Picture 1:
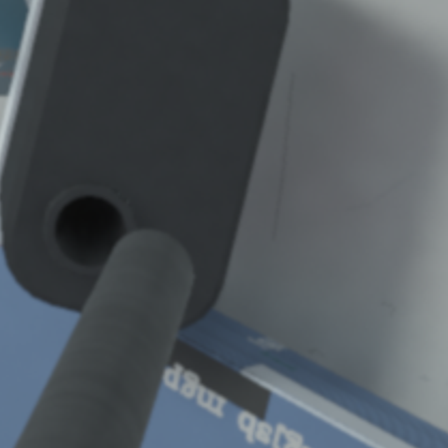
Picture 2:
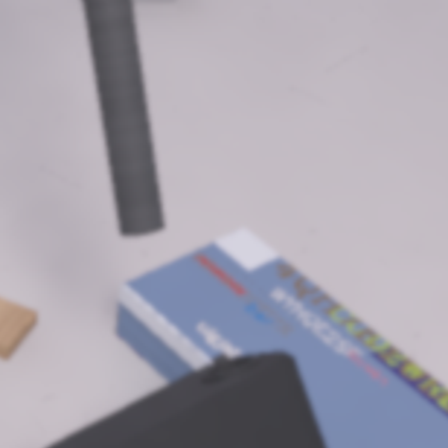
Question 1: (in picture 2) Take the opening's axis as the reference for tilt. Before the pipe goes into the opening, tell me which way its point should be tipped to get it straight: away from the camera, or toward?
Toward
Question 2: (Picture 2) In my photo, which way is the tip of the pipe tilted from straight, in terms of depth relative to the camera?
Away from the camera
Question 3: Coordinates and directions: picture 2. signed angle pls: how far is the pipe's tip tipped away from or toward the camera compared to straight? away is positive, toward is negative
+10°
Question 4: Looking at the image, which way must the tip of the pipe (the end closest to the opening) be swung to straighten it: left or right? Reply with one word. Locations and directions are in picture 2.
right
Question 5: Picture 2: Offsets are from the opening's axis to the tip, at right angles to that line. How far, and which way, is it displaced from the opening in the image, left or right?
8.2 mm left
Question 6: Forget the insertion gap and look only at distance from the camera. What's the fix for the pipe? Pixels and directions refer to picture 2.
Move it away from the camera.
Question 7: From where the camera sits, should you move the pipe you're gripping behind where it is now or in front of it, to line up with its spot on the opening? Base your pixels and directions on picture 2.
Behind
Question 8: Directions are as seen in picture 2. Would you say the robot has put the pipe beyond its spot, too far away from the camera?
No
